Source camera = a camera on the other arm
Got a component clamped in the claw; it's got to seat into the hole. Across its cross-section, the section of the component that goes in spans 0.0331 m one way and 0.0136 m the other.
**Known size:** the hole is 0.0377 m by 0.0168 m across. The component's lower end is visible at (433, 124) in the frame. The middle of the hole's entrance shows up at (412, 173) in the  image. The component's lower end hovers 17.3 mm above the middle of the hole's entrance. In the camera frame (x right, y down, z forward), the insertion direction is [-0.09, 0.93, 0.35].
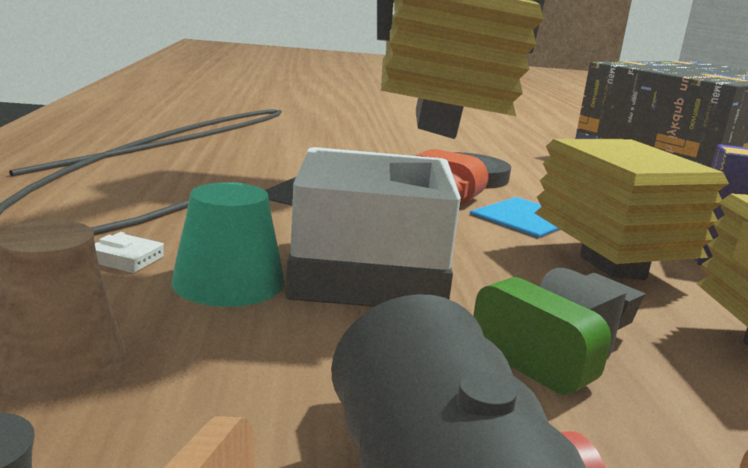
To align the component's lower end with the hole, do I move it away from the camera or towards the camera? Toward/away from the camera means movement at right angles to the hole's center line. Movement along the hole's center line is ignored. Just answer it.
Towards

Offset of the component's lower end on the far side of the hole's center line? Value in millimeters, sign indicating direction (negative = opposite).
8.6

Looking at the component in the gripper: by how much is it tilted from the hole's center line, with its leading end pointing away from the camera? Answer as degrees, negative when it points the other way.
3.5

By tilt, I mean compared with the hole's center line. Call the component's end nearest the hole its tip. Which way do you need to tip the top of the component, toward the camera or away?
away

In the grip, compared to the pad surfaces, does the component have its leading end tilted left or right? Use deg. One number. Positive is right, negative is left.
-5.6
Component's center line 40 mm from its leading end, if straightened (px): (447, 10)

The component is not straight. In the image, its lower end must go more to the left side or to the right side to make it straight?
right

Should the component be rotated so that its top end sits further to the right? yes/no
no
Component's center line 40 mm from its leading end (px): (459, 13)
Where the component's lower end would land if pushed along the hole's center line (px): (428, 169)
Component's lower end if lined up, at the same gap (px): (417, 126)
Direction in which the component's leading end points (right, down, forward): [-0.18, 0.89, 0.41]
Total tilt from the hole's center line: 6.9 degrees
